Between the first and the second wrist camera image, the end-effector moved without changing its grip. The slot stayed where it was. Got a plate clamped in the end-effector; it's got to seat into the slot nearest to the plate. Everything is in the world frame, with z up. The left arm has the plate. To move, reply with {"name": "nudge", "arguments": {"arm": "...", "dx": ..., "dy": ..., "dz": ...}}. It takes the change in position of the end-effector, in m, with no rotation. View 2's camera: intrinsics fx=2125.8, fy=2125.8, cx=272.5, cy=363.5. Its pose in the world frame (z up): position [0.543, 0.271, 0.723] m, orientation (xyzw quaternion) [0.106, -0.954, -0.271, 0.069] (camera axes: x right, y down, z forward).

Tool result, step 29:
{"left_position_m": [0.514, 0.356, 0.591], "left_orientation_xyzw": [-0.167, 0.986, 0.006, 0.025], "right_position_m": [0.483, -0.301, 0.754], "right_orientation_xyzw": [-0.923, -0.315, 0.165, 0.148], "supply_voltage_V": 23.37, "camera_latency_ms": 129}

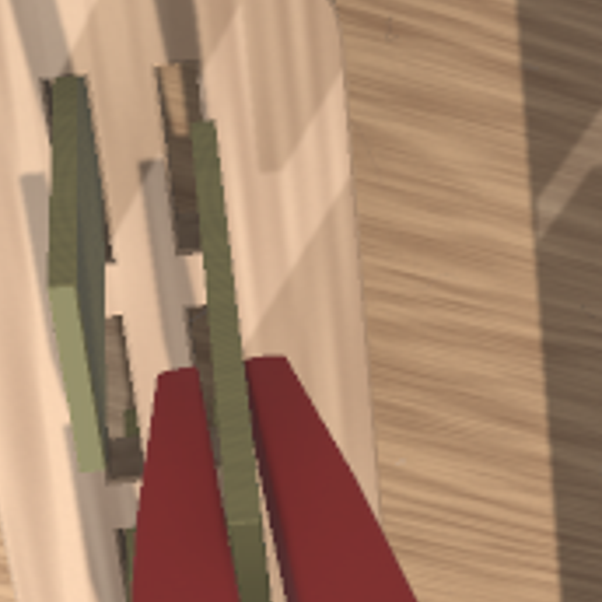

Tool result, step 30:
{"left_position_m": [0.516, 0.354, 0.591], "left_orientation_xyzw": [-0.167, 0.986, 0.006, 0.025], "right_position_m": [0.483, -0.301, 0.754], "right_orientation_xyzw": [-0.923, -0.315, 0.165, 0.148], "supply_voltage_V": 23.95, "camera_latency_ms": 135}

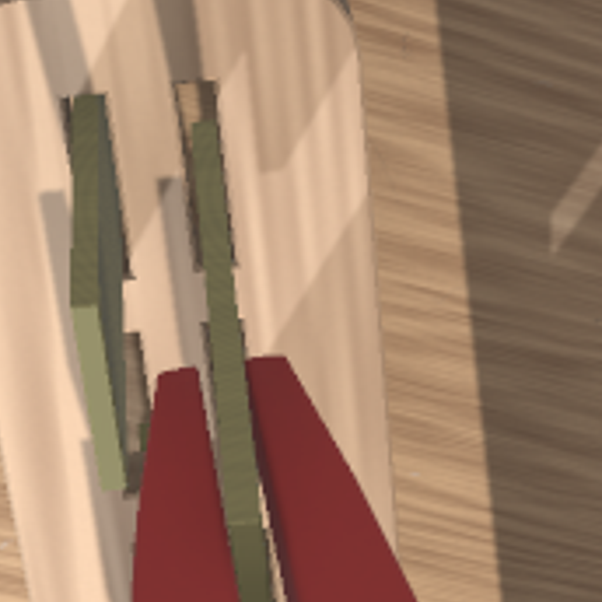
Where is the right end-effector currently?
[0.483, -0.301, 0.754]
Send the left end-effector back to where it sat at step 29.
{"name": "nudge", "arguments": {"arm": "left", "dx": -0.002, "dy": 0.002, "dz": 0.000}}
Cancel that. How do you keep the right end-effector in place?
{"name": "nudge", "arguments": {"arm": "right", "dx": 0.000, "dy": 0.000, "dz": 0.000}}
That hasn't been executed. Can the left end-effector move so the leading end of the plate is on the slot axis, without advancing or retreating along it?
{"name": "nudge", "arguments": {"arm": "left", "dx": 0.000, "dy": 0.000, "dz": 0.000}}
